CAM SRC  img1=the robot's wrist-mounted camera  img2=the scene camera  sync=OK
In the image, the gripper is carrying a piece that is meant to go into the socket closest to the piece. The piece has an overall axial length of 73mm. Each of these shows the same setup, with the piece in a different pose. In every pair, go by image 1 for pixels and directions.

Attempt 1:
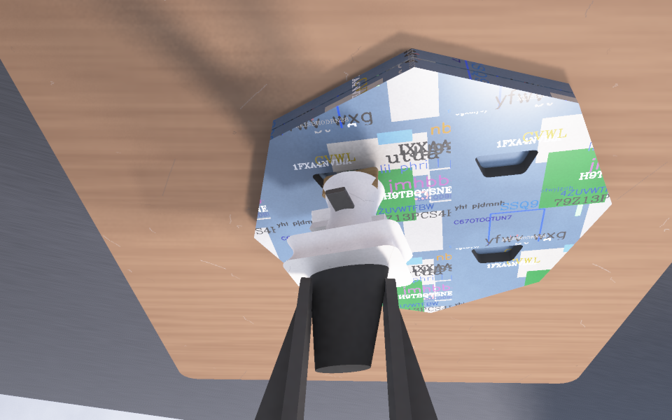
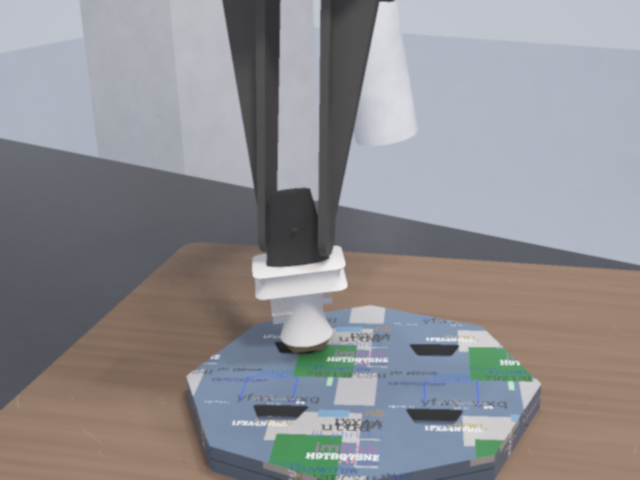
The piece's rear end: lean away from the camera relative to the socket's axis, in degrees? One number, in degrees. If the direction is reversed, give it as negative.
+3.3
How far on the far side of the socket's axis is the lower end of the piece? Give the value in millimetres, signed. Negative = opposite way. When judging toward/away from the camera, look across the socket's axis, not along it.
-1.7
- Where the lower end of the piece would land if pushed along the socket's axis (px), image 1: [354, 179]

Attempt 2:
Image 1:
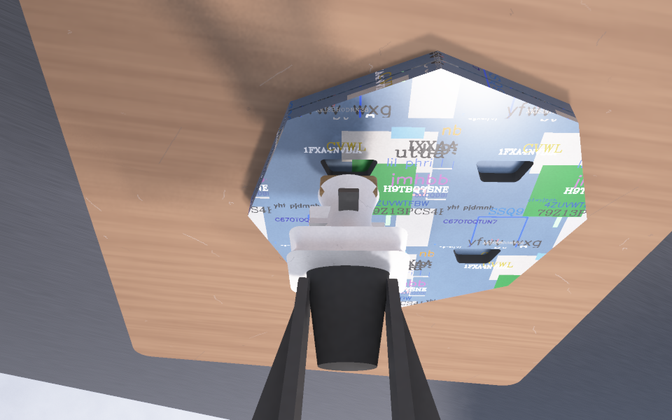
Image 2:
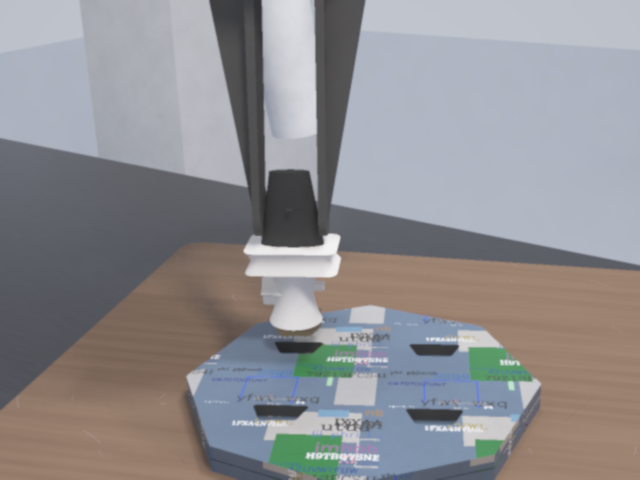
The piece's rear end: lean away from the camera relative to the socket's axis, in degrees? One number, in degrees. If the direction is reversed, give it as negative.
-0.1
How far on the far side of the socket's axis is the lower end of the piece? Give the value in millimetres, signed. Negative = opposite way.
0.0
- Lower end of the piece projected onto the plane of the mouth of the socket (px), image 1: [348, 170]

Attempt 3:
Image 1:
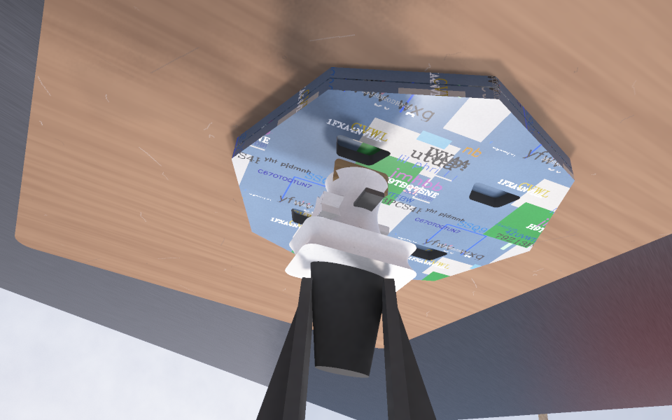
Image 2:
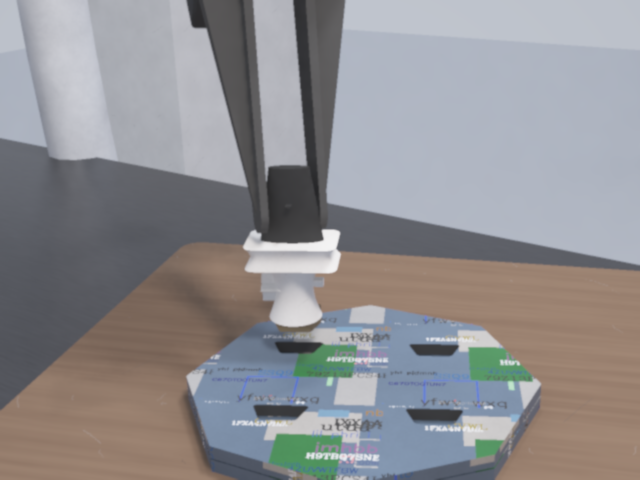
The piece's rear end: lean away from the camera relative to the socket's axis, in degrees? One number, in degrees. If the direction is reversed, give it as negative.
+0.1
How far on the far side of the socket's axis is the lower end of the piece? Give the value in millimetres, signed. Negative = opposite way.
+0.3
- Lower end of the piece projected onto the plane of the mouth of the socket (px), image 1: [359, 152]

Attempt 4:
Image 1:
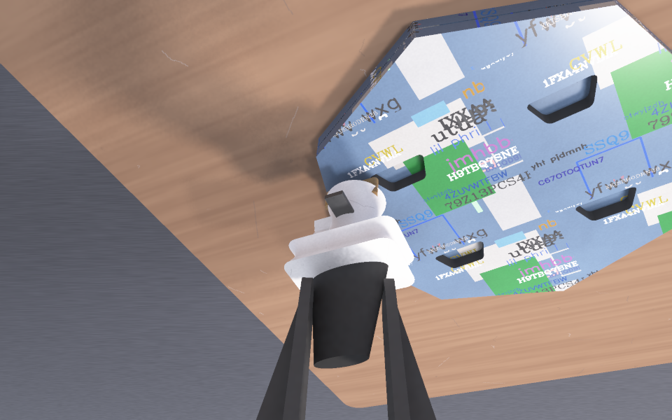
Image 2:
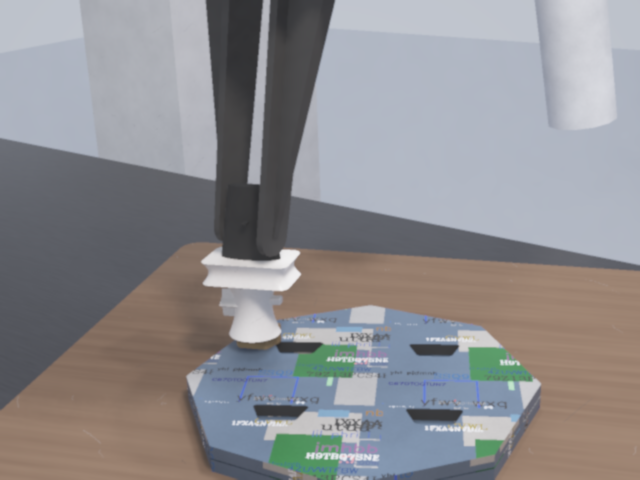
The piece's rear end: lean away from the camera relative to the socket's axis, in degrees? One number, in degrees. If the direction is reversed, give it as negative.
-2.8
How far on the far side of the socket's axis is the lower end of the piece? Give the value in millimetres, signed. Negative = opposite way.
+8.3
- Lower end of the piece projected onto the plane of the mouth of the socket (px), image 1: [356, 192]

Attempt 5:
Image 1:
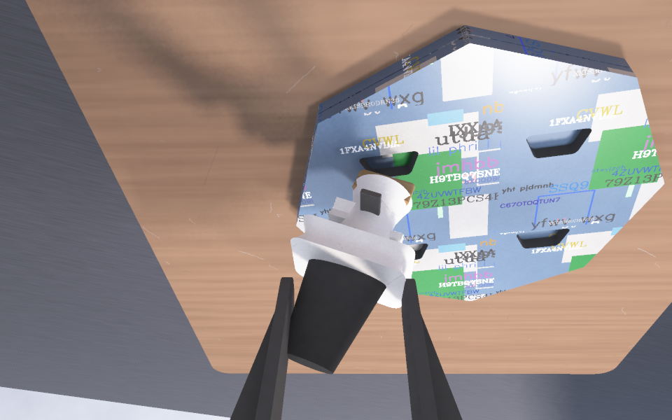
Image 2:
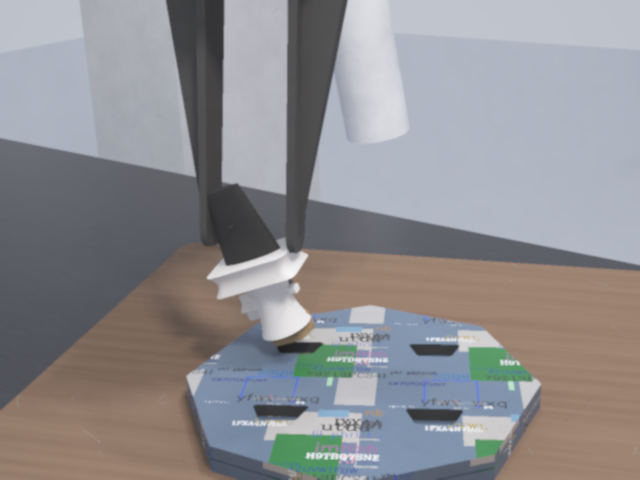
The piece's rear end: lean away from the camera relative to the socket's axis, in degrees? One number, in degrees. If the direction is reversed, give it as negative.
+1.9
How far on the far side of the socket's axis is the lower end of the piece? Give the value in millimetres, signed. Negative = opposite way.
+3.5
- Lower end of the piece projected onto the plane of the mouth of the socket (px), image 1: [386, 172]
